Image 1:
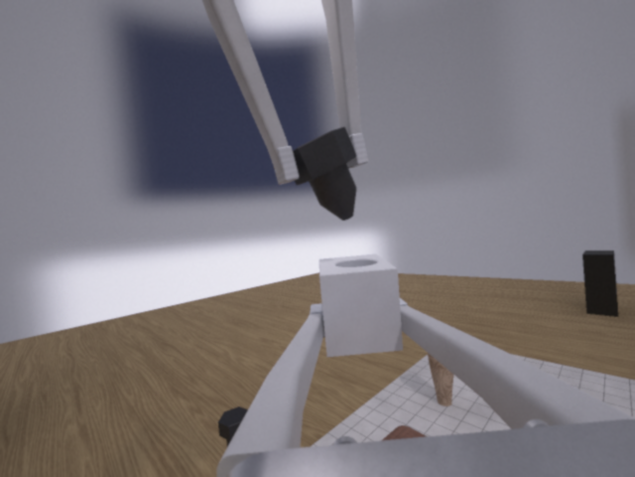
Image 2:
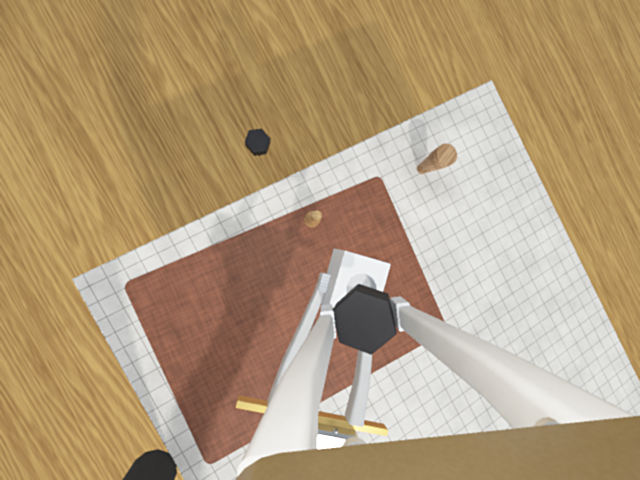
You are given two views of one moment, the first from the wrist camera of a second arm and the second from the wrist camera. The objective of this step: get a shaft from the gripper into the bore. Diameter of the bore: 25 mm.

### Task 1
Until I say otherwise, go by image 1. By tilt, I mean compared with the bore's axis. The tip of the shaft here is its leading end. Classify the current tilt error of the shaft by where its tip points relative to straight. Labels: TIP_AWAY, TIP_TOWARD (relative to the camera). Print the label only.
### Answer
TIP_AWAY
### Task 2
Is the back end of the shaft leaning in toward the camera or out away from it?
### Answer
toward
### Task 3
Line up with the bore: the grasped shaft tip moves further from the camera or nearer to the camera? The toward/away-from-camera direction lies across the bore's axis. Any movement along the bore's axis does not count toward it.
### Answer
Further
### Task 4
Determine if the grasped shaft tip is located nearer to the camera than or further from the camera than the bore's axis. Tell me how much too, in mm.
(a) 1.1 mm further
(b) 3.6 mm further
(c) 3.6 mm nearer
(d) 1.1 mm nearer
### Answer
c
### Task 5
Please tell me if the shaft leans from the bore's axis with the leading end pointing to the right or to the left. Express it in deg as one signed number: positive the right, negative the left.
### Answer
19
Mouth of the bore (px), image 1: (356, 262)
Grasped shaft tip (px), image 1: (347, 217)
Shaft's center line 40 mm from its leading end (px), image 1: (318, 152)
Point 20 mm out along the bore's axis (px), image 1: (353, 229)
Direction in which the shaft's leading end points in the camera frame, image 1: [0.43, 0.87, 0.24]
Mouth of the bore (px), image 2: (362, 289)
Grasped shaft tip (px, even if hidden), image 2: (368, 300)
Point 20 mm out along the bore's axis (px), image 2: (370, 294)
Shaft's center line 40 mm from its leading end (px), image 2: (364, 319)
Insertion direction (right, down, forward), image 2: [-0.16, -0.01, 0.99]
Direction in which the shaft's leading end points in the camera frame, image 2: [0.23, -0.06, 0.97]
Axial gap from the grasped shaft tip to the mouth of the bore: 26.9 mm
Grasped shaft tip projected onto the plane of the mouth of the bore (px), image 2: (357, 292)
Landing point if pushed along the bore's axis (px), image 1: (351, 264)
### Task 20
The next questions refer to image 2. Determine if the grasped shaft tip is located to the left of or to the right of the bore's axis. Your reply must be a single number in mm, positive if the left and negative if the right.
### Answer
3.7
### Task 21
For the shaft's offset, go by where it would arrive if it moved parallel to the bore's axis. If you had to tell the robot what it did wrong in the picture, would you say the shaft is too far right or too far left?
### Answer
I'd say it's too far left.
